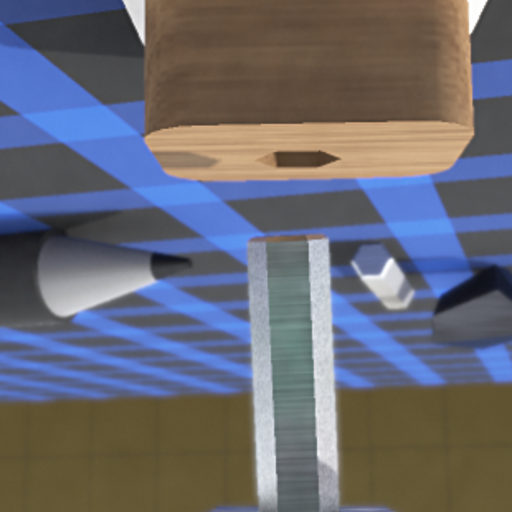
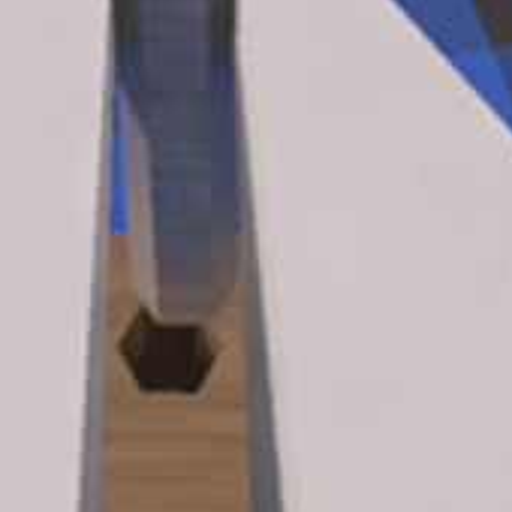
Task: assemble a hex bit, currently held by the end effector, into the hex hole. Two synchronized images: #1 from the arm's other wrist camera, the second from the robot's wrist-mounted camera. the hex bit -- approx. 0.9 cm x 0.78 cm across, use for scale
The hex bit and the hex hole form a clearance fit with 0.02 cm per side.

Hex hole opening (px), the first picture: (297, 159)
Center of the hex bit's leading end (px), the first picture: (287, 235)
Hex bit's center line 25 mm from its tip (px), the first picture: (297, 461)
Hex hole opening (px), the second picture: (169, 347)
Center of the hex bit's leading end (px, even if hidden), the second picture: (185, 286)
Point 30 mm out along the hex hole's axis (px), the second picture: (168, 184)
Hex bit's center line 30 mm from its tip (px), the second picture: (176, 46)
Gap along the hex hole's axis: 8 mm
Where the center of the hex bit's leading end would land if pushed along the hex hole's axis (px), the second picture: (184, 324)
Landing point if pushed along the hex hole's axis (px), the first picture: (285, 163)
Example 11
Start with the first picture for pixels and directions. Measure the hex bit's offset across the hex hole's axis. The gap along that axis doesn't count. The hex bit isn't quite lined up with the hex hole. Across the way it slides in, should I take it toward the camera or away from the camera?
toward
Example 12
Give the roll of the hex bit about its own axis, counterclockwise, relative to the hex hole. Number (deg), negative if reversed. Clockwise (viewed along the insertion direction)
0
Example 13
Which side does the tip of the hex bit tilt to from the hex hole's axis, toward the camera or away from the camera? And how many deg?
Toward, 10 degrees
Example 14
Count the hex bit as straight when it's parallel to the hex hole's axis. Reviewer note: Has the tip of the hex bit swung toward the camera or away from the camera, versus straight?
The tip has swung 10° toward the camera.
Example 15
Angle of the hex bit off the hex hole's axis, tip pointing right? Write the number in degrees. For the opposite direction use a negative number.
-1
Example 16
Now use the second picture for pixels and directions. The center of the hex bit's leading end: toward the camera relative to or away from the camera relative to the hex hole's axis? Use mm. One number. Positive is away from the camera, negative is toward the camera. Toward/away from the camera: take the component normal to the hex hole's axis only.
+2
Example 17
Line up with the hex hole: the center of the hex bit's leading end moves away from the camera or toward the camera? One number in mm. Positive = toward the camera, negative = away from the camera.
+2
